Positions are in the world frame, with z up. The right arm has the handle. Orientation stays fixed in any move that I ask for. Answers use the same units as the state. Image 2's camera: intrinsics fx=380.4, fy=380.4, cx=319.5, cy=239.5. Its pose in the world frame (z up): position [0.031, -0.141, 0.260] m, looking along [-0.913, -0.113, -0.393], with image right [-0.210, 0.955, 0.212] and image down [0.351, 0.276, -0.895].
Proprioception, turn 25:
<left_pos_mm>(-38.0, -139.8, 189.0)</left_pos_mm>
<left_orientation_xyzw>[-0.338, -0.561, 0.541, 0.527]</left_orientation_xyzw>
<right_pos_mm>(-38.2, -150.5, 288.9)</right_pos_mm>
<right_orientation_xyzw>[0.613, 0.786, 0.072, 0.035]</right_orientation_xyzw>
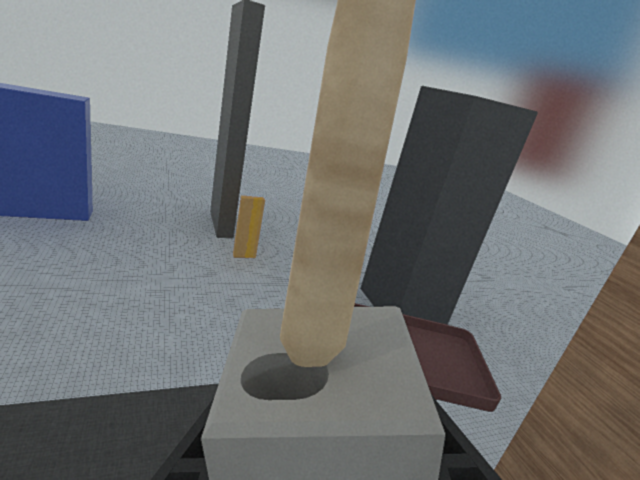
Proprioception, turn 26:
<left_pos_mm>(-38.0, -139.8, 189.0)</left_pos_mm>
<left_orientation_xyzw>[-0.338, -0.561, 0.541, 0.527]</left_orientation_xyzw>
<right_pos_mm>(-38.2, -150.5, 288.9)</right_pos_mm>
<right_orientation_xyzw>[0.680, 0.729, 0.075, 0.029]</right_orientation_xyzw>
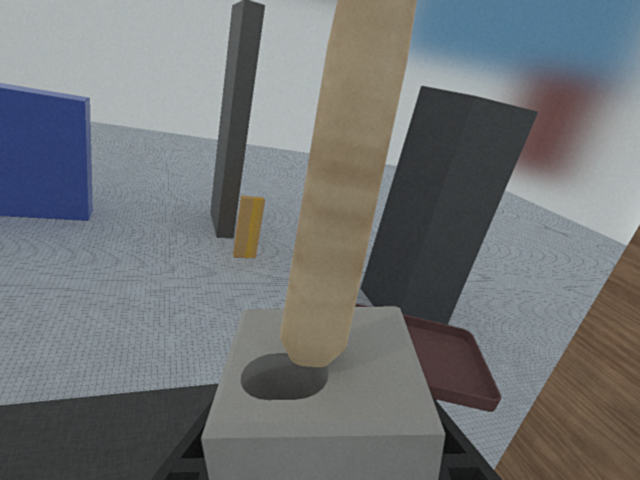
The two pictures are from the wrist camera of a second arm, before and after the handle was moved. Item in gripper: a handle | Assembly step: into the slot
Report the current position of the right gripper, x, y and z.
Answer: (-38.2, -150.5, 288.9)
